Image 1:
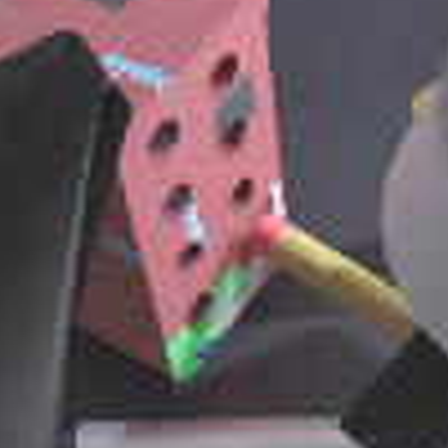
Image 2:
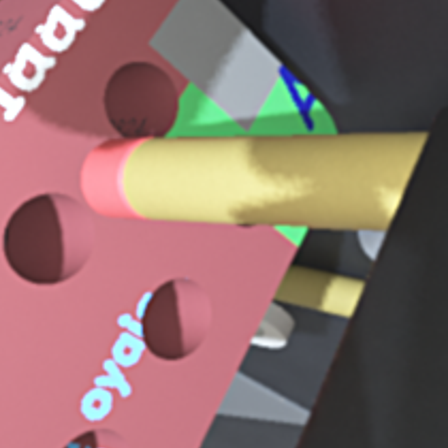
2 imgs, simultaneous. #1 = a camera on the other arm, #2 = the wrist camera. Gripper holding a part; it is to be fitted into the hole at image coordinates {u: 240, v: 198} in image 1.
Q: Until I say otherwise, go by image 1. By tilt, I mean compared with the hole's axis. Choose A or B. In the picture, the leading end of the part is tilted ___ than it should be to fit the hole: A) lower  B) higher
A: B
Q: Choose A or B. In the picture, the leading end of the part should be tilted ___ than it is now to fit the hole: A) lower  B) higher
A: A
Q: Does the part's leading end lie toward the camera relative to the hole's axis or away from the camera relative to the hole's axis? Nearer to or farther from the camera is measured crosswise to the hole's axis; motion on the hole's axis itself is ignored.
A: away
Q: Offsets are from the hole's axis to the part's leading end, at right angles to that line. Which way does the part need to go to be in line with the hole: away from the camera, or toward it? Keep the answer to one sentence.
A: It needs to go toward the camera.
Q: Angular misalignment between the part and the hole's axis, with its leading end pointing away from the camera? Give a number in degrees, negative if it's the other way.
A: 2
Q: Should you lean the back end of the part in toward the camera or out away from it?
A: away
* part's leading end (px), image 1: (257, 228)
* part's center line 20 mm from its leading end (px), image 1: (321, 268)
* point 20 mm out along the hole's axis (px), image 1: (310, 232)
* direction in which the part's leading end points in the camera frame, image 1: [-0.81, -0.55, 0.23]
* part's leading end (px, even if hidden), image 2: (113, 177)
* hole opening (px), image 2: (50, 238)
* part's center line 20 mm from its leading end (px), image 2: (226, 179)
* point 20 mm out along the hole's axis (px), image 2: (148, 241)
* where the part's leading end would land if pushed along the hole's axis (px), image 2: (94, 178)
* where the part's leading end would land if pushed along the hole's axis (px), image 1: (243, 221)
